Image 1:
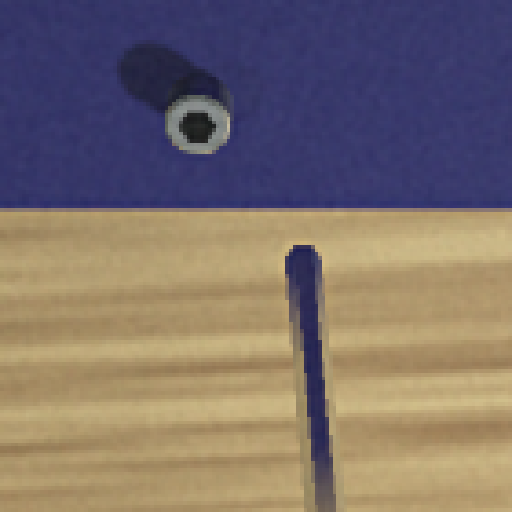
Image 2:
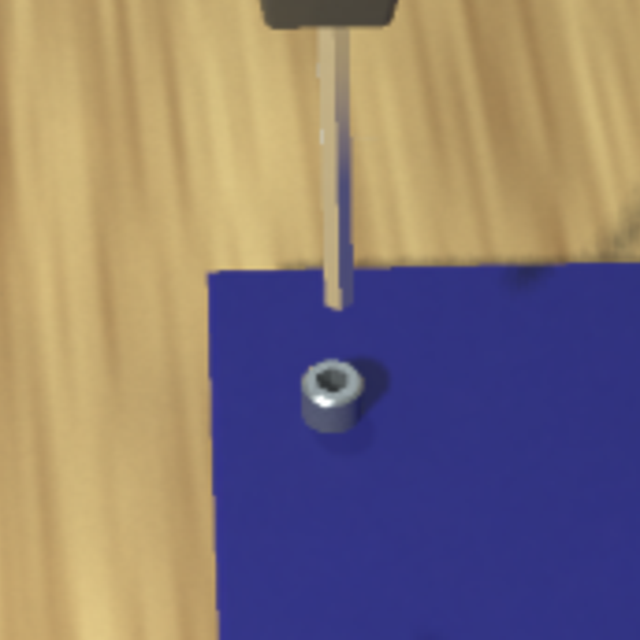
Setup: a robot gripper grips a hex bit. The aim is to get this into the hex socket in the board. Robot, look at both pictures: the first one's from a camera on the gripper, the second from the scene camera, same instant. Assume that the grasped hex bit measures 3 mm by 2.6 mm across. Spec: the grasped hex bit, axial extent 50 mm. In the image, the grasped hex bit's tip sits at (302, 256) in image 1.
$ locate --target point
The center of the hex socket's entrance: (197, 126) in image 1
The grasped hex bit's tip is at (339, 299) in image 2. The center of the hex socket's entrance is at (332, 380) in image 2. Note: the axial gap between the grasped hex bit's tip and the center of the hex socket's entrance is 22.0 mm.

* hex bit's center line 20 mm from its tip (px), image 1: (315, 403)
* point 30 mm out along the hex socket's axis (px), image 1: (177, 306)
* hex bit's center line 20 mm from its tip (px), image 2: (336, 153)
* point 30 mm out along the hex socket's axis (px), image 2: (339, 163)
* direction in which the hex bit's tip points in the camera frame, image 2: [0.04, 0.56, 0.83]
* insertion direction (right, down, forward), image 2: [0.00, 0.61, 0.79]
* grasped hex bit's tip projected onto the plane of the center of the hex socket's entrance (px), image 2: (334, 454)
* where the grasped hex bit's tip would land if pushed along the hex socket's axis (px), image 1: (305, 129)
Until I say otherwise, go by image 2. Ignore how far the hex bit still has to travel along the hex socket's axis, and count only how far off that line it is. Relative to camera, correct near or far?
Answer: Far
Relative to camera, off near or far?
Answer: Near
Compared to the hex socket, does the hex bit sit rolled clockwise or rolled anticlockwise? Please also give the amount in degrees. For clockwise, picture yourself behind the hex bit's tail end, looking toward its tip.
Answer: Unclear from this view: somewhere between 16.0° clockwise and 14.0° anticlockwise. A closer look or another angle would help.
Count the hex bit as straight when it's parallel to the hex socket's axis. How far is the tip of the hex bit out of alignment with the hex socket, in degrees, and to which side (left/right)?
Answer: 2.0 degrees, right
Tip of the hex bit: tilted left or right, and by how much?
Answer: Right by 2.0°
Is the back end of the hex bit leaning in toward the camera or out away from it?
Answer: toward
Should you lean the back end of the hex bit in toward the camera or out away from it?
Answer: away
